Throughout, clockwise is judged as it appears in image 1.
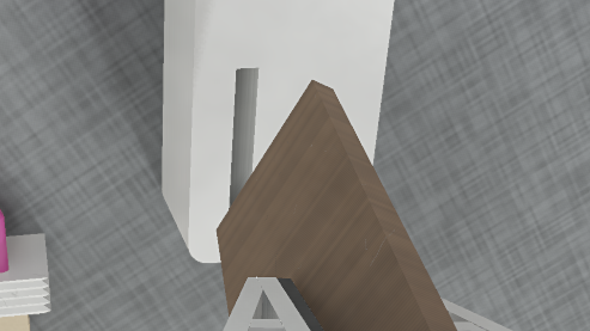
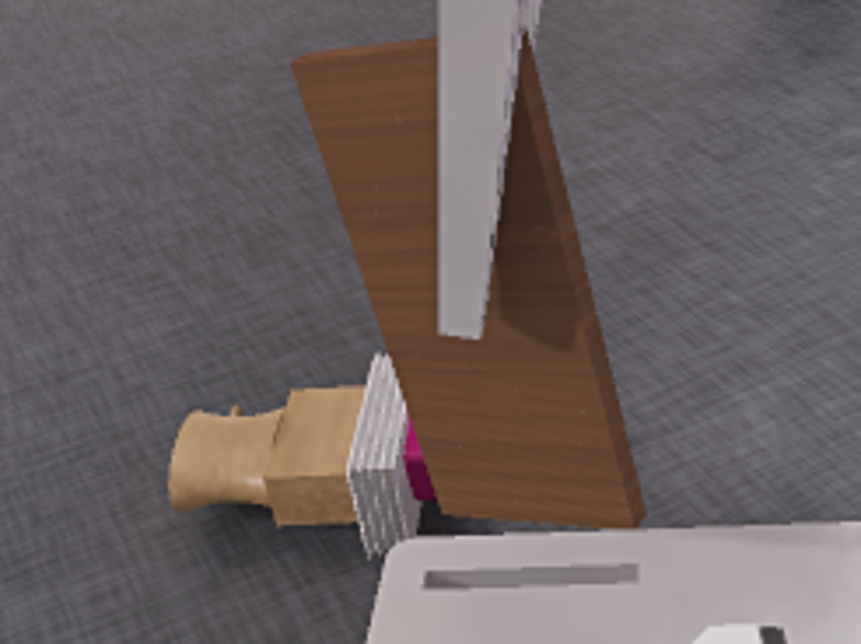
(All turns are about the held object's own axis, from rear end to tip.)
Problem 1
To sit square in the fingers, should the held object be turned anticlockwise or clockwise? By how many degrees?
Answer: 24° anticlockwise
